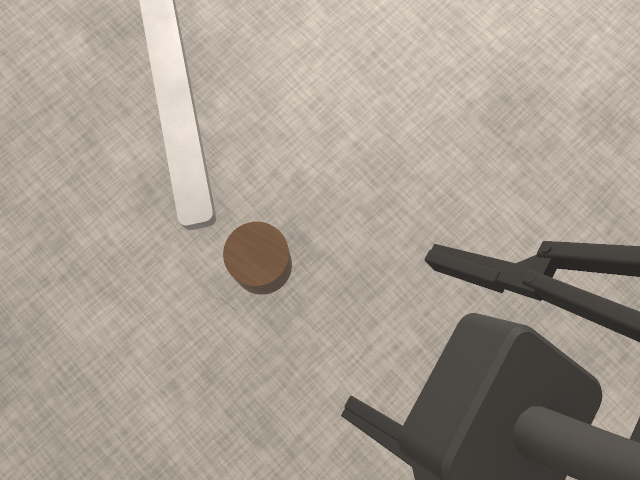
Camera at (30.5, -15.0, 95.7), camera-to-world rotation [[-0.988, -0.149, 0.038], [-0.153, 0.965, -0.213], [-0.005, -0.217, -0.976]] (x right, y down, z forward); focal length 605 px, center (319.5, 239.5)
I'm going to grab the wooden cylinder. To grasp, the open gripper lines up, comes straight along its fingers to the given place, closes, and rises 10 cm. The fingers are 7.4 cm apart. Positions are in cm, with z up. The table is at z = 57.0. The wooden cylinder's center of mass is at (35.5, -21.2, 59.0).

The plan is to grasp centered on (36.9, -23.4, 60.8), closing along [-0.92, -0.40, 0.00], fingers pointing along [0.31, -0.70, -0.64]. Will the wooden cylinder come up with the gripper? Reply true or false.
false
